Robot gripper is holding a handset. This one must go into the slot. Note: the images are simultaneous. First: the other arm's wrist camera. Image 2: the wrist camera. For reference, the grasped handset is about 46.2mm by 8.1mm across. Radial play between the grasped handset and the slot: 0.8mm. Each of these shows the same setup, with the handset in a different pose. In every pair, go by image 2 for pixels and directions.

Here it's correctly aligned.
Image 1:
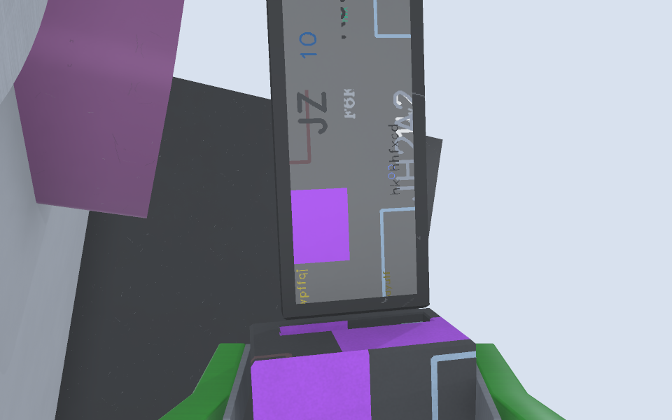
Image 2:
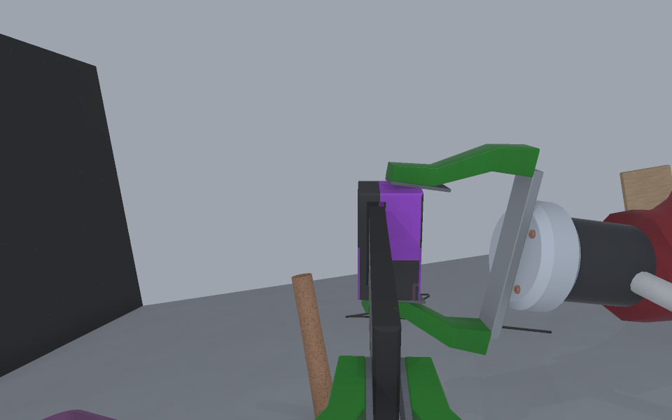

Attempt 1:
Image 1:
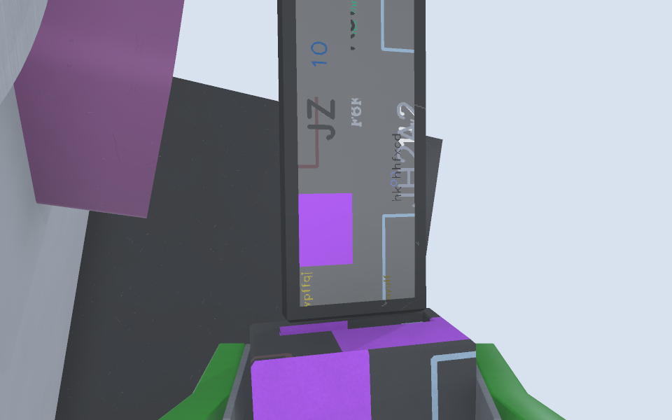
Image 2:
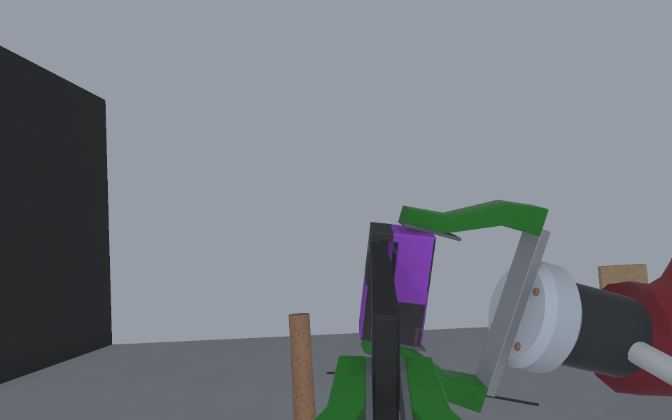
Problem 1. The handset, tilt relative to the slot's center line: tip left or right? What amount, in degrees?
1 deg right
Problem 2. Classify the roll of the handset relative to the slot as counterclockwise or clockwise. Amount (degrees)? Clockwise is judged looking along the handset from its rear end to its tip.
6 deg counterclockwise
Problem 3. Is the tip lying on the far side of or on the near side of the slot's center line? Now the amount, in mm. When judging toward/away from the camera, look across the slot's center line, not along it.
1.4 mm to the near side
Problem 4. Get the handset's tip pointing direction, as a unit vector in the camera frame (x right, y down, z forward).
[0.07, -0.10, 0.99]
